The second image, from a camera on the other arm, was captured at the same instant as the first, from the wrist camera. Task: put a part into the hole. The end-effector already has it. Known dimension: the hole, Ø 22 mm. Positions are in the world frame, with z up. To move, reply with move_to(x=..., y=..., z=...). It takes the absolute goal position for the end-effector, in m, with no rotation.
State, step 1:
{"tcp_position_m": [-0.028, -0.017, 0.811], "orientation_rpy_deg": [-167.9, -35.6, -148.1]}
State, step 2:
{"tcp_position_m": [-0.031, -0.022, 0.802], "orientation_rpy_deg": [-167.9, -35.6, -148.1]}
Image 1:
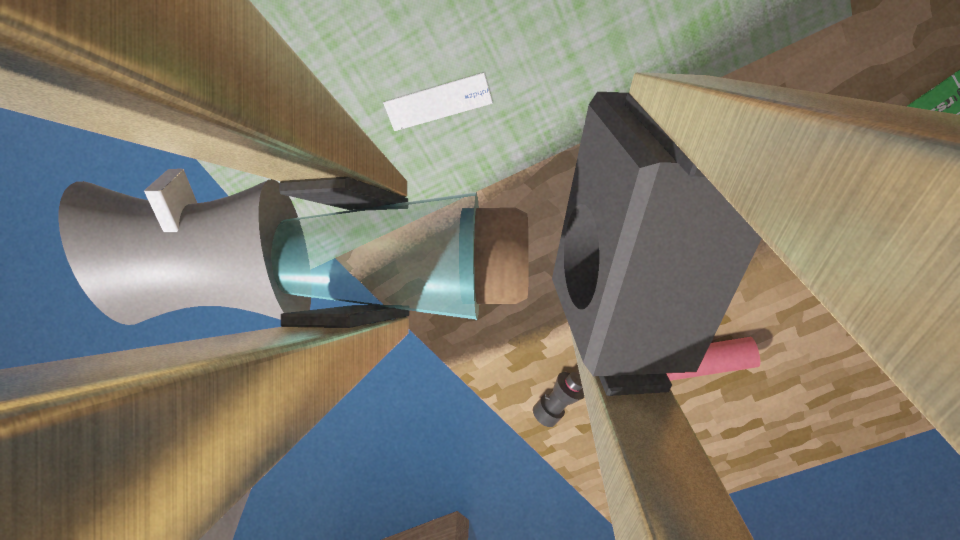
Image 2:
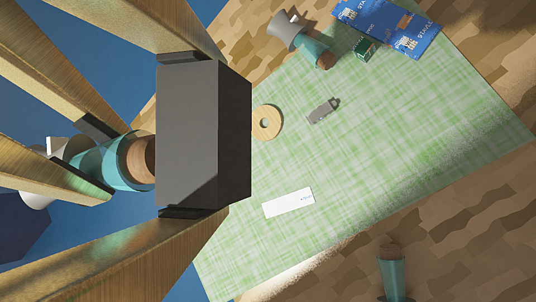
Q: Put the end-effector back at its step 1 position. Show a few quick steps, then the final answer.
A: Now at [-0.031, -0.022, 0.802]
Move by [0.003, 0.005, 0.009]
x: -0.031 + 0.003 = -0.028
y: -0.022 + 0.005 = -0.017
z: 0.802 + 0.009 = 0.811
Final answer: move_to(x=-0.028, y=-0.017, z=0.811)
